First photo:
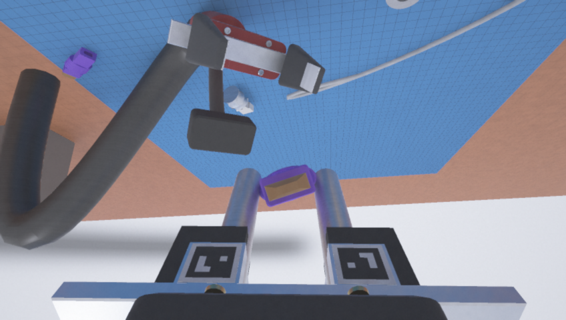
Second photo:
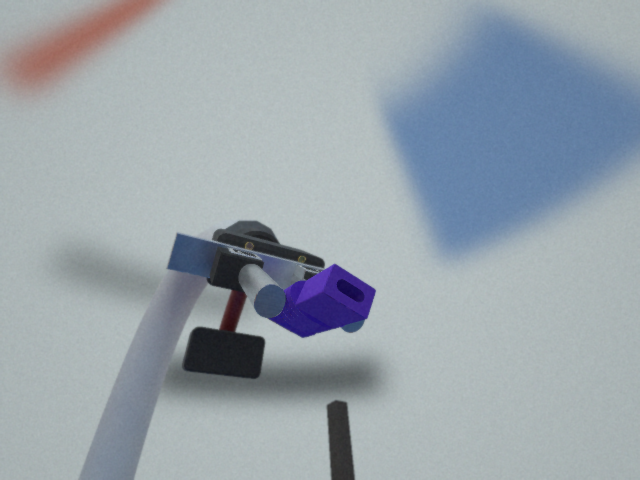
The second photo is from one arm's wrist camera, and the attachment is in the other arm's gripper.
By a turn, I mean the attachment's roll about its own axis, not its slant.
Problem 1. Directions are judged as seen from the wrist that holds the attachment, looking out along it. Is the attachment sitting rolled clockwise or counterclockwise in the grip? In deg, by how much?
19° counterclockwise
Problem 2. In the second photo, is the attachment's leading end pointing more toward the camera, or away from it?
Toward
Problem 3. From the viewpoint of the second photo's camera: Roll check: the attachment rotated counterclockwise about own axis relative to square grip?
No
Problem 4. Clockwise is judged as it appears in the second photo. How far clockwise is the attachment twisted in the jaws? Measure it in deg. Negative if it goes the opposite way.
19
